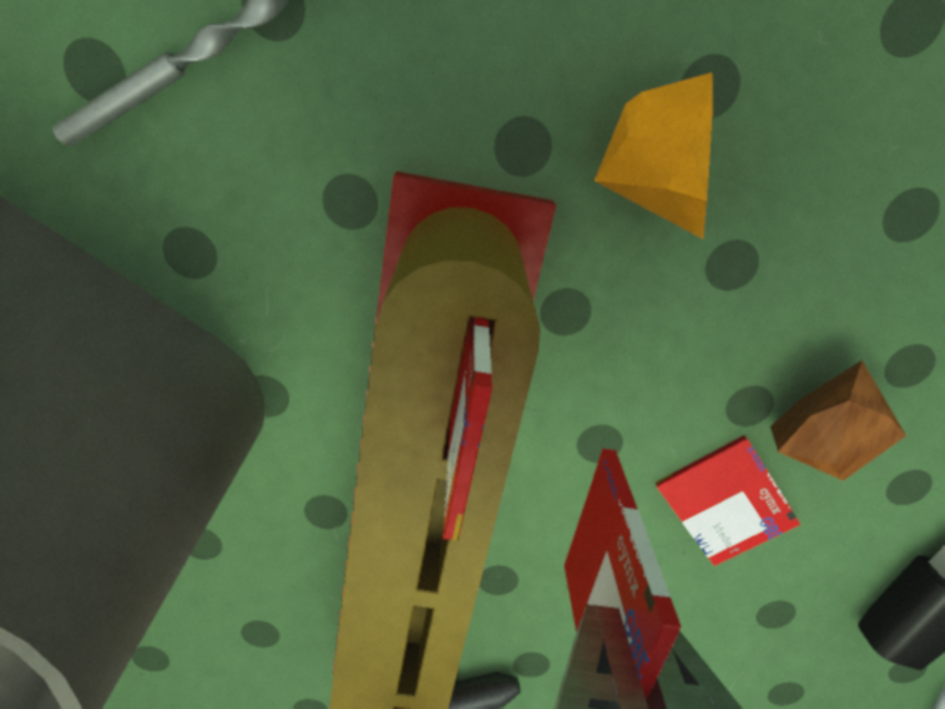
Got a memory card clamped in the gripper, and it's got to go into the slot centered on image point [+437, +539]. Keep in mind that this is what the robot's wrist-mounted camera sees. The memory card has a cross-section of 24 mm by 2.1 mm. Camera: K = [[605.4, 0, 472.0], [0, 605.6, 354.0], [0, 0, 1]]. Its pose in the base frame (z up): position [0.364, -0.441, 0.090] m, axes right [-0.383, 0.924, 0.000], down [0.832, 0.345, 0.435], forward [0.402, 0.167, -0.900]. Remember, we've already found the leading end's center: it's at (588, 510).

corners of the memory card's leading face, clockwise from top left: (602, 447), (615, 449), (575, 566), (563, 564)
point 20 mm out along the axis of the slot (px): (430, 636)
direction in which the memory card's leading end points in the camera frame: [0.00, -0.44, 0.90]
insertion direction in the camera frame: [0.00, -0.44, 0.90]
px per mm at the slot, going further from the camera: 4.4
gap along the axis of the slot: 6.1 mm
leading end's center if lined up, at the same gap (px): (435, 565)
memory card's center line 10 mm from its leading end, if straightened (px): (600, 556)
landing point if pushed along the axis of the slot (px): (582, 486)

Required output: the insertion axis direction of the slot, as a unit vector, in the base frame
[0.00, 0.00, -1.00]

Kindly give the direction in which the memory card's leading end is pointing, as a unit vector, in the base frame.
[0.00, 0.00, -1.00]

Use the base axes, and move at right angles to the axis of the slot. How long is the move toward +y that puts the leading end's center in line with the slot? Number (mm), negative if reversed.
-18.3

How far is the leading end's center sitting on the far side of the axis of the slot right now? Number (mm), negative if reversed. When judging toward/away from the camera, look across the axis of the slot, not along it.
-9.5

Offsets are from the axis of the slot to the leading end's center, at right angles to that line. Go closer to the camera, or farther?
Farther.

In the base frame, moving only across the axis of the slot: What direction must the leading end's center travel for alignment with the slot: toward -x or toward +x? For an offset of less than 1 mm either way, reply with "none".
+x

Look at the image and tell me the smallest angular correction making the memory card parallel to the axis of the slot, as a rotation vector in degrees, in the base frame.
[0, 0, 0]
